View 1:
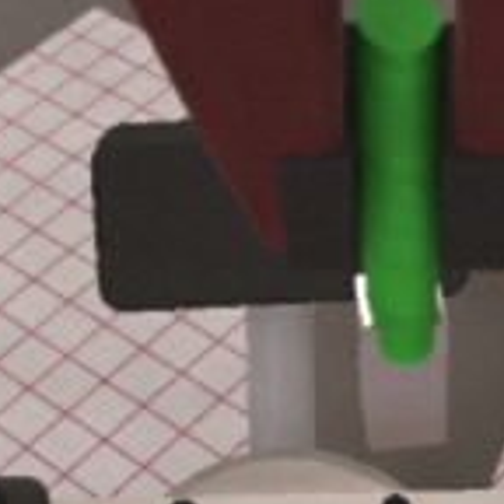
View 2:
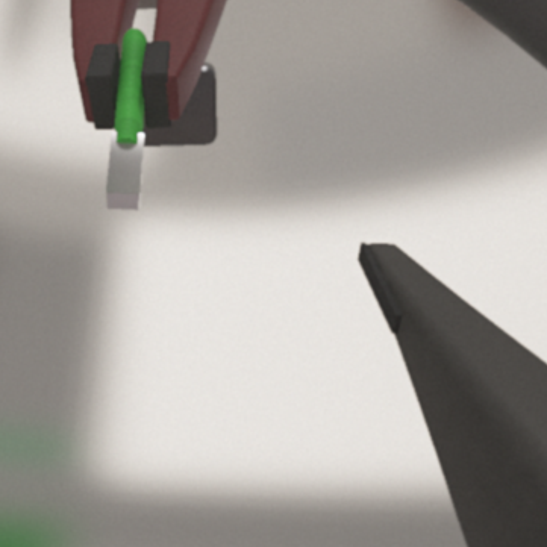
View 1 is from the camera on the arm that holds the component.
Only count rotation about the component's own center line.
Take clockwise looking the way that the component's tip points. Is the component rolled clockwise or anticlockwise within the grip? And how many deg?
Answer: 7.7° anticlockwise
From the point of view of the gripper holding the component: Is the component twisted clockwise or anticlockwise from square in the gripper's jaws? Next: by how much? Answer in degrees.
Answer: 7.7° anticlockwise
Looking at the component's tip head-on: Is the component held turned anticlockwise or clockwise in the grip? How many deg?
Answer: 7.7° clockwise
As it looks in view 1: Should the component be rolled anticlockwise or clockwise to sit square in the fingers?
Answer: Clockwise
